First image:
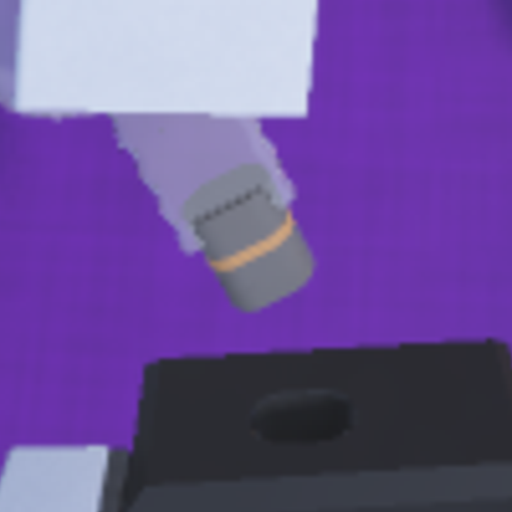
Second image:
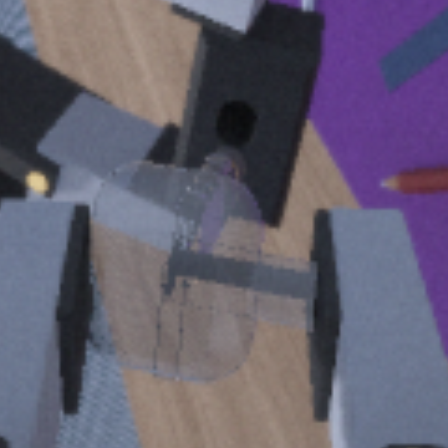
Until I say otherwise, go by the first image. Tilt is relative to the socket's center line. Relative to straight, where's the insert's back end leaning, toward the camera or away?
It's leaning toward the camera.
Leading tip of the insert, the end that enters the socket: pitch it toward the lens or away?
Toward the lens
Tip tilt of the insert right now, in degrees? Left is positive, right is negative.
-21°
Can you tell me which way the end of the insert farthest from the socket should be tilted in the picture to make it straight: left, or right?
Right
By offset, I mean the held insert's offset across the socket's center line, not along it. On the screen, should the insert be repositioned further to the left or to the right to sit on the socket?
It should be repositioned further to the right.
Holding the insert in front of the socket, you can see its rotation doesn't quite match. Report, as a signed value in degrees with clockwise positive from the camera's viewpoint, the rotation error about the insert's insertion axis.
-9 degrees
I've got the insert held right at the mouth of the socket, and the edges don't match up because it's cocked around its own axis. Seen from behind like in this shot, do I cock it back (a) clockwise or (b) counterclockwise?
a
